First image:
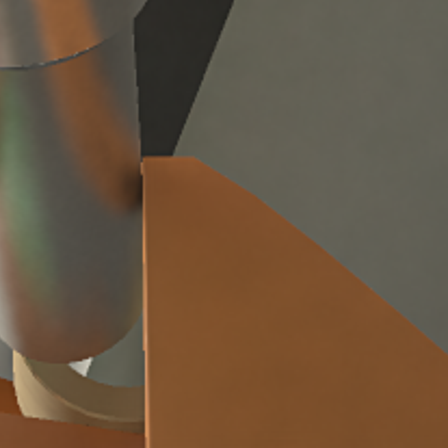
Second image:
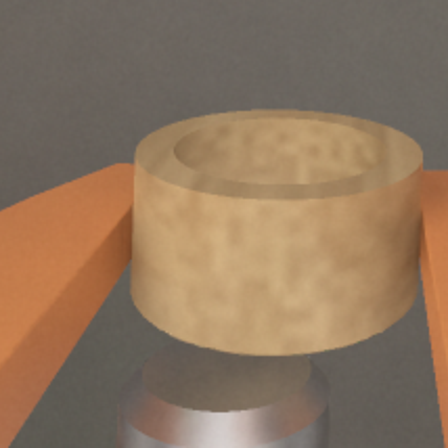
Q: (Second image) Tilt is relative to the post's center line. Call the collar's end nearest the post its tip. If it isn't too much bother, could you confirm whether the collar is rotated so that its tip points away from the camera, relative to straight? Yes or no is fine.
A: Yes

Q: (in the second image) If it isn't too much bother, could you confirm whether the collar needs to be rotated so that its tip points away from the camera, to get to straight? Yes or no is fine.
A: No

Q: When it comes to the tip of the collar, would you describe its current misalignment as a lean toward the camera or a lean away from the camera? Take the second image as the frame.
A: Away

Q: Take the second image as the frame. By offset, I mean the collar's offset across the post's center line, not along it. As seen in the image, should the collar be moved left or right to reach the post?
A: Left

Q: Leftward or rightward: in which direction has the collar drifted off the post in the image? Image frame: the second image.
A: Rightward

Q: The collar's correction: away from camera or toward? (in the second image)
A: Toward the camera.

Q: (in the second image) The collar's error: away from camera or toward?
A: Away from the camera.

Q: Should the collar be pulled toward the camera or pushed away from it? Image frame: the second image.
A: pulled
